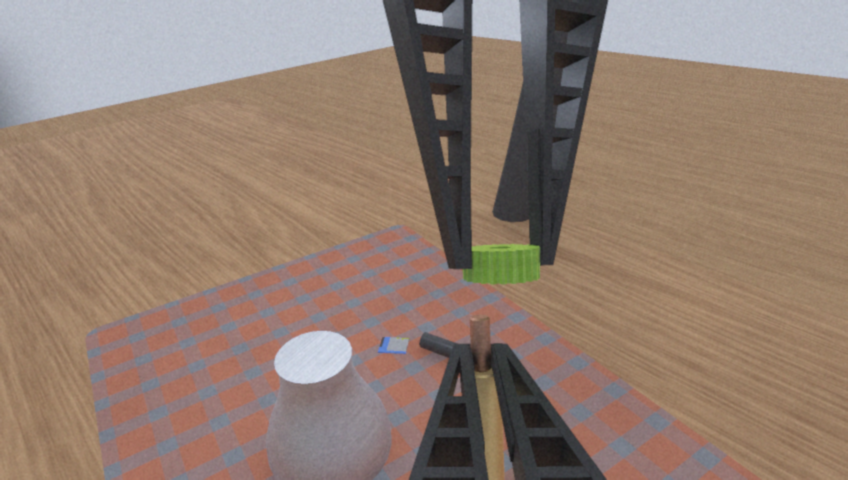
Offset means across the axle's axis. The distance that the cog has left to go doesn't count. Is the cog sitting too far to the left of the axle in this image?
No
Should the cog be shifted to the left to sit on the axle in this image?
Yes
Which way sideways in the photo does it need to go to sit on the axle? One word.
left
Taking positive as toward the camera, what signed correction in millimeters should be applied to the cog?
+4.6 mm
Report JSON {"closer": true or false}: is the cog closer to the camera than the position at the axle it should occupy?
{"closer": false}
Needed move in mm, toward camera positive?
4.6 mm
